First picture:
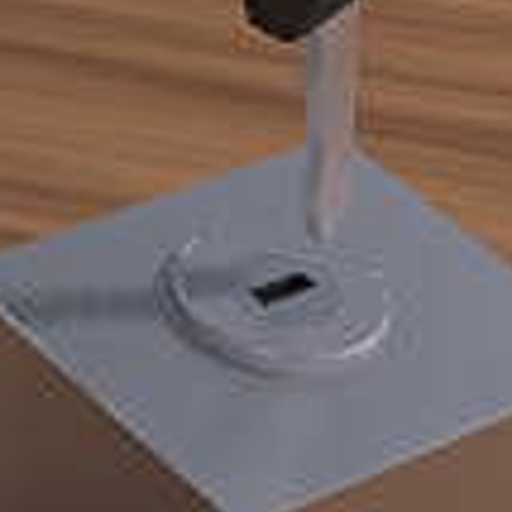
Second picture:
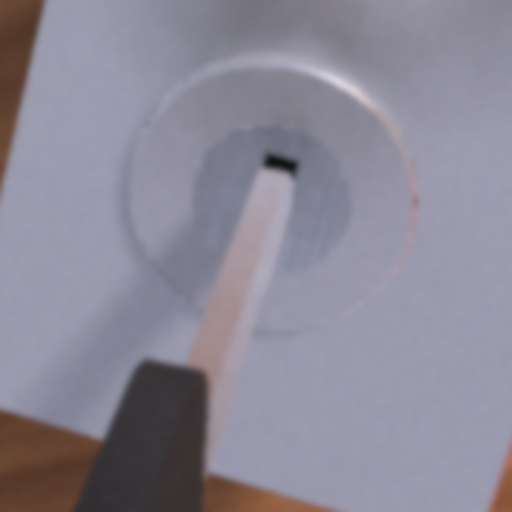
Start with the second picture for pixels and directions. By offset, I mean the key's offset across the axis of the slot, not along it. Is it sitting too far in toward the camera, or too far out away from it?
Too far in toward the camera

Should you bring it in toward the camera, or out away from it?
Out away from it

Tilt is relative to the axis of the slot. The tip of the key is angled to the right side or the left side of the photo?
It is angled to the right side.

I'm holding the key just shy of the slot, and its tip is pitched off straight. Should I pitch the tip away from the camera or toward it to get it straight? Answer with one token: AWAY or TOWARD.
AWAY

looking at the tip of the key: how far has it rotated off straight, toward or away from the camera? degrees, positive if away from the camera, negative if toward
-11°

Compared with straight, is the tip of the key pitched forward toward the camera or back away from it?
The tip is pitched forward toward the camera.

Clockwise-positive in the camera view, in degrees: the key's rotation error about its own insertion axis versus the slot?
-9°

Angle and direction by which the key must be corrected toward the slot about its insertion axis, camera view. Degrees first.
9° clockwise

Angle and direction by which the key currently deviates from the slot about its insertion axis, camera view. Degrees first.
9° counterclockwise
